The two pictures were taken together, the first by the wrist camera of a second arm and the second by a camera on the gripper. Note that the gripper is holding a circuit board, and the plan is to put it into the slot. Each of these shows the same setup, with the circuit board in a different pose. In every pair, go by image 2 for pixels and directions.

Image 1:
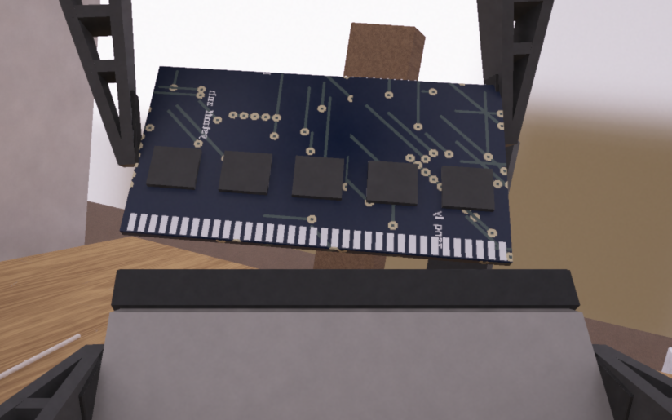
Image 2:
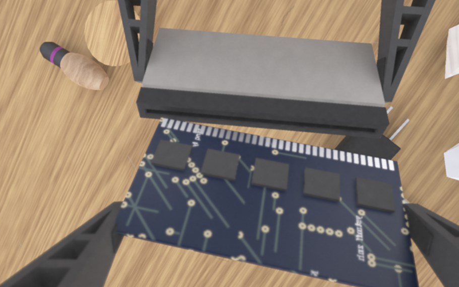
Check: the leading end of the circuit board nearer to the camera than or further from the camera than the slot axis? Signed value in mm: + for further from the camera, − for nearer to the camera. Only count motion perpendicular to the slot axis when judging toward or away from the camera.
1

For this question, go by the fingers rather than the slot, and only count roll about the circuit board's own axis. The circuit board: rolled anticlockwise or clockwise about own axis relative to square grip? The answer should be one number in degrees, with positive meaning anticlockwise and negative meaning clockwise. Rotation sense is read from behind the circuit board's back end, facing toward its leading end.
-3.9

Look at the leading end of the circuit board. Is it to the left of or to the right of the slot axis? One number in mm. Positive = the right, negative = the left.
5
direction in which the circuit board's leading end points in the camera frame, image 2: [0.20, -0.72, 0.66]

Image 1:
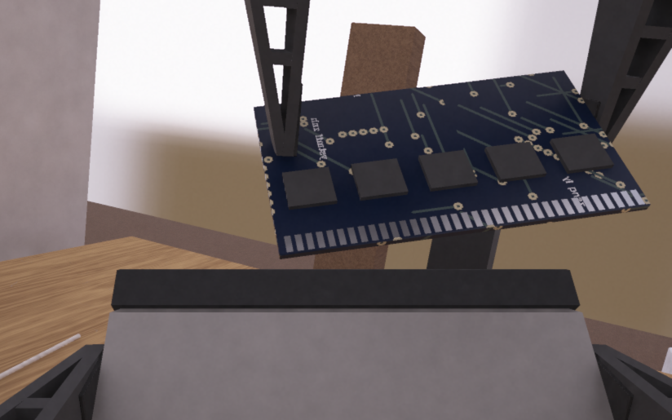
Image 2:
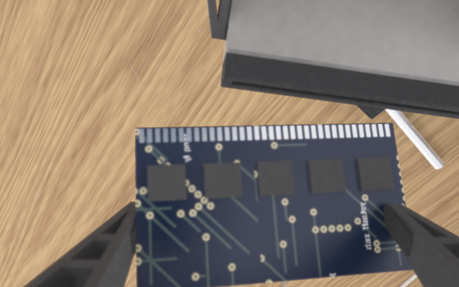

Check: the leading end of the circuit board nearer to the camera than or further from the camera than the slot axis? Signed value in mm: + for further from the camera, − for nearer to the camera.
-8

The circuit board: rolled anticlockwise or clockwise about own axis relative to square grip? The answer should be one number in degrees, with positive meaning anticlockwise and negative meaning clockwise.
-9.4

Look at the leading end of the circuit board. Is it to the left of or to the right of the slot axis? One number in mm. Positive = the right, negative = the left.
-23
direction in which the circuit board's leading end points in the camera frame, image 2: [-0.06, -0.98, 0.20]

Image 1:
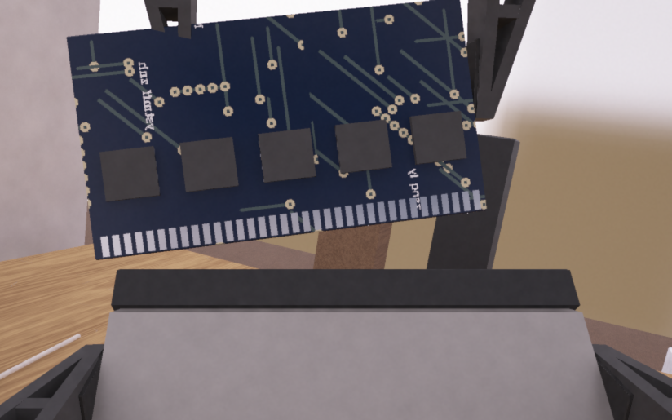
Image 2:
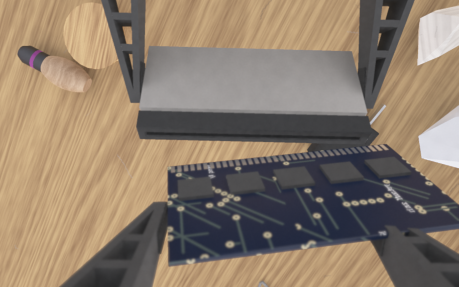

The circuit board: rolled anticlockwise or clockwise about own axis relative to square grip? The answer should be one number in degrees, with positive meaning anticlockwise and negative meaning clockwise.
2.3

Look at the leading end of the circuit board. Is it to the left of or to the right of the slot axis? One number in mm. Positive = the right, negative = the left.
8
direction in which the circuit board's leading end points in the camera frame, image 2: [-0.13, -0.45, 0.89]
